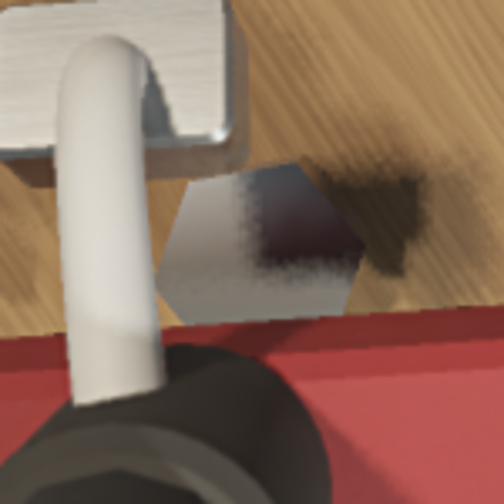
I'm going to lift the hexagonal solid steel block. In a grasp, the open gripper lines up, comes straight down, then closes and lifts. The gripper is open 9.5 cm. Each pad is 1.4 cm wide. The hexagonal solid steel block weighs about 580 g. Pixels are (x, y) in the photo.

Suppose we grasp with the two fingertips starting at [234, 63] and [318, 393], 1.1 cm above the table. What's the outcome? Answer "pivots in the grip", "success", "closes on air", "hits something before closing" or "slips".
success
